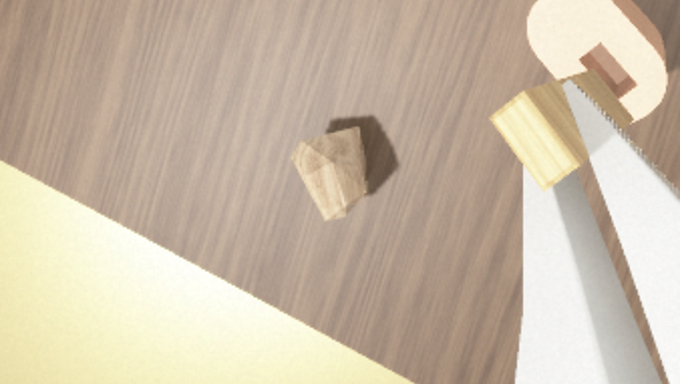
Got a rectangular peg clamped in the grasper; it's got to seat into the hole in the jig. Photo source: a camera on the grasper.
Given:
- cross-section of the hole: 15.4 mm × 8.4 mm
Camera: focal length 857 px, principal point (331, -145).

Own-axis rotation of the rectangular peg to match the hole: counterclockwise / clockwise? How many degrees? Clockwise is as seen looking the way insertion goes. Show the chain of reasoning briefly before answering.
Across its tip, its midline runs from (584, 80) to (619, 125)
Matched to the hole, that would run from (584, 80) to (619, 125)
So it's rolled about 0°
Answer: 0°
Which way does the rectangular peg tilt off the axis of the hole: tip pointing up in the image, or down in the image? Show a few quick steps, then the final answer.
Tip at (601, 103)
50 mm back along its center line: (562, 125)
If it were straight, that would be at (589, 169)
The difference has a component of 40.3 px up in the image
At about 5.03 px/mm, that's 40.3 / 5.03 = 8.0 mm
Its rear end leans asin(8.0 / 50) = 9° that way, so its tip points down in the image
Answer: down
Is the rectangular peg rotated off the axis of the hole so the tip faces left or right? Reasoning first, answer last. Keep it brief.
Tip at (601, 103)
50 mm back along its center line: (562, 125)
If it were straight, that would be at (589, 169)
The difference has a component of 27.9 px left
At about 5.23 px/mm, that's 27.9 / 5.23 = 5.3 mm
Its rear end leans asin(5.3 / 50) = 6° that way, so its tip points right
Answer: right
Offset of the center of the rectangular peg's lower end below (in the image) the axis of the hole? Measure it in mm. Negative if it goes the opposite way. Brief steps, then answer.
Tip at (601, 103), hole at (607, 72)
Gap along the axis ≈ 34.2 mm
Pushed straight in, it lands at (607, 71)
Its miss has a component of 0.3 px up in the image
Scale that way ≈ 3.45 px/mm
Offset = 0.3 / 3.45 = 0.1 mm
Answer: -0.1
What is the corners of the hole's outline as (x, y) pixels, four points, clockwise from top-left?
(578, 59), (600, 42), (638, 85), (614, 102)
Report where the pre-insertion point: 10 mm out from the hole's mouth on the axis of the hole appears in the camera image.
(606, 80)
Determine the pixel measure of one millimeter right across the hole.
3.6
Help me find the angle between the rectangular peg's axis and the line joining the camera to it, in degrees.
10
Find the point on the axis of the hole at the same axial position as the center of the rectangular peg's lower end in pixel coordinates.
(602, 103)
